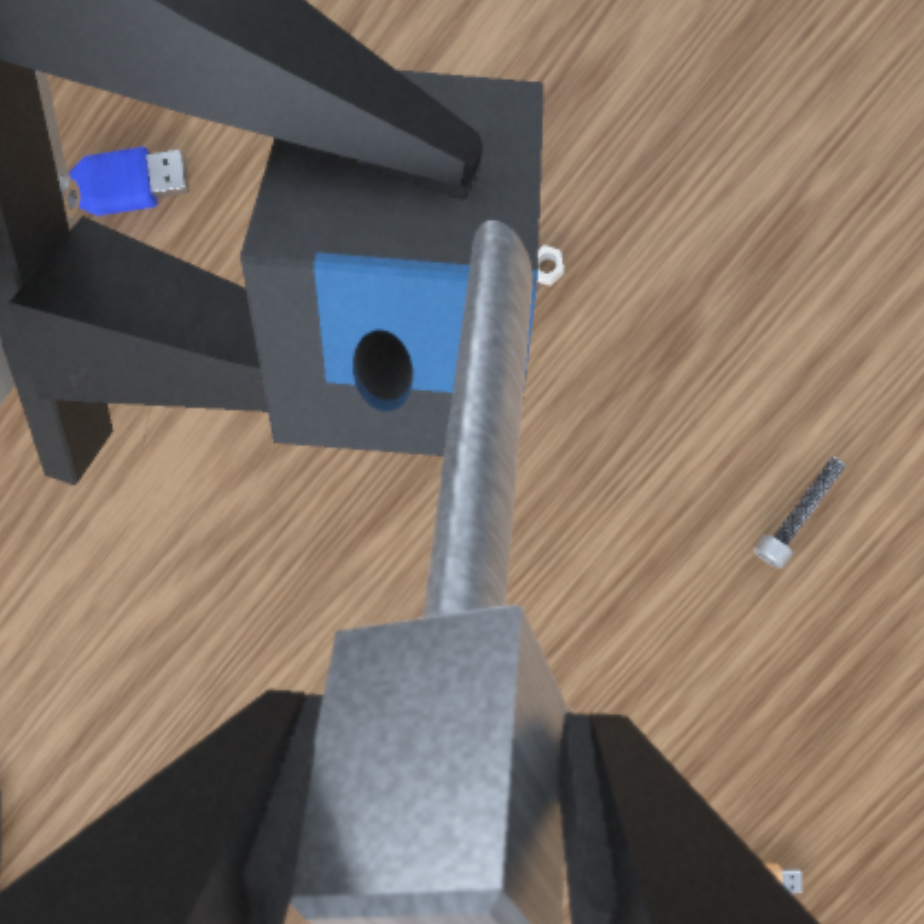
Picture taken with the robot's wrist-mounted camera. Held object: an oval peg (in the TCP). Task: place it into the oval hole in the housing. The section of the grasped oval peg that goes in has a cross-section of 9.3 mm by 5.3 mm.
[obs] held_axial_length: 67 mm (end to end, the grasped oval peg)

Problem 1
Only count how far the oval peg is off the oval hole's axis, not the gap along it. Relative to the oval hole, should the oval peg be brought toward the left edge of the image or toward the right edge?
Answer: It should be brought toward the left edge.
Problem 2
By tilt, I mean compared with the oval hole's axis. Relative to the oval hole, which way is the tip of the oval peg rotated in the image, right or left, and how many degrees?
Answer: Right, 2 degrees
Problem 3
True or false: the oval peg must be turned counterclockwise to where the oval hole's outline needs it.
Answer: False
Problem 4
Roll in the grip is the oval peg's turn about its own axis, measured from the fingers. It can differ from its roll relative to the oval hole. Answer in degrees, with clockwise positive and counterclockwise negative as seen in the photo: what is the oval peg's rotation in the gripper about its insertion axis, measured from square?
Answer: -22°
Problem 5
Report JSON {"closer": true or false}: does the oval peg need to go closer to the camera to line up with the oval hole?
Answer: {"closer": false}
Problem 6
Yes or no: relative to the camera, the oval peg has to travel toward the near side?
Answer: No
